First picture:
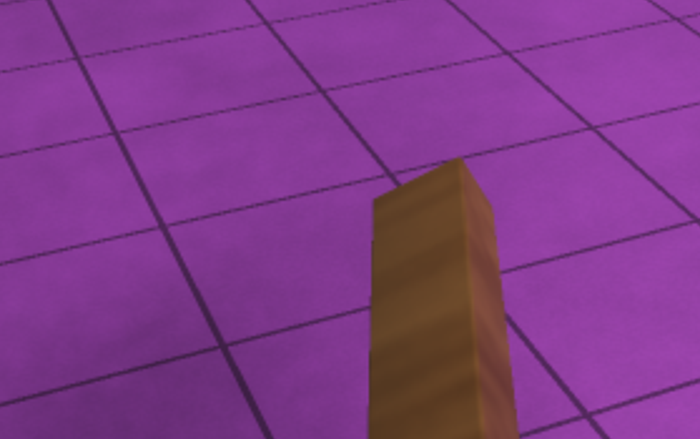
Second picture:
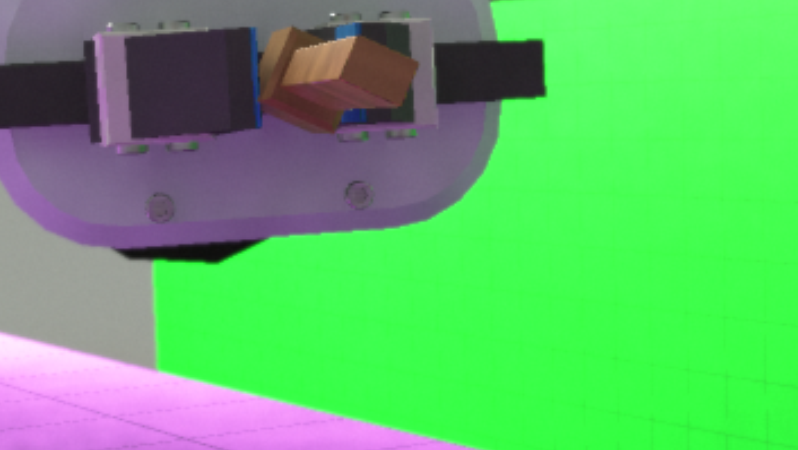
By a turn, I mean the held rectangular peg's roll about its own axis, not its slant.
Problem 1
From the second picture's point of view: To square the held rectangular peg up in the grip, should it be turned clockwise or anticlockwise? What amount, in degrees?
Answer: Anticlockwise, 27°
